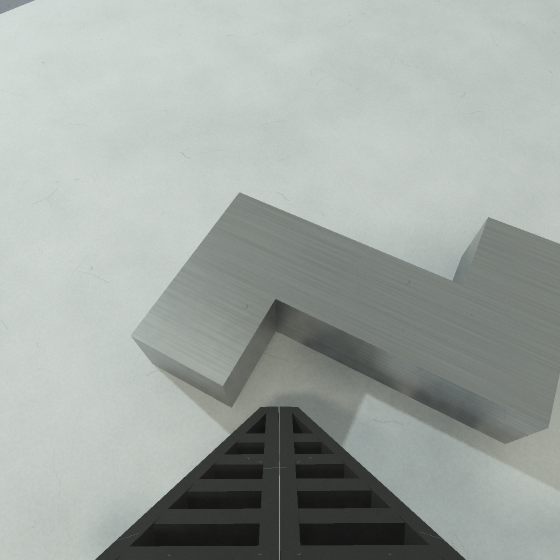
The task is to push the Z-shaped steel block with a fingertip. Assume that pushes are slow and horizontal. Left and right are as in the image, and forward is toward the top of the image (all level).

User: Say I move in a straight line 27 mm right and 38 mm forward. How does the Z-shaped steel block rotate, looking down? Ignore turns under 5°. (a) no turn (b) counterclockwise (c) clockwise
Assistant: a
